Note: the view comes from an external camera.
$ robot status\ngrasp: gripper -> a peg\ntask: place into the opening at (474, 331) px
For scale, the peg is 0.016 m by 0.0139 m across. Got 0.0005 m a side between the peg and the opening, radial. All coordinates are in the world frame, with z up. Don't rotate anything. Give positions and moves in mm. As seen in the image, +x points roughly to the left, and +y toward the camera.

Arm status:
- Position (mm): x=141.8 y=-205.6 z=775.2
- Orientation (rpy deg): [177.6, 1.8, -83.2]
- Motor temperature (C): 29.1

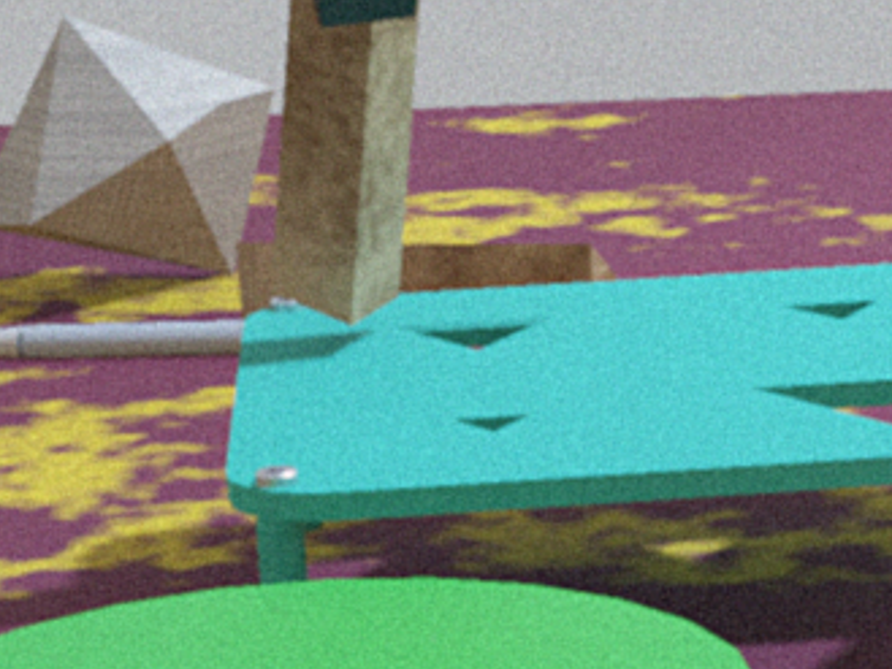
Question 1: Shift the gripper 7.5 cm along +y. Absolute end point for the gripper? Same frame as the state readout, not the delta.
x=141.8 y=-130.6 z=775.2
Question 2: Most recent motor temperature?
29.1 C
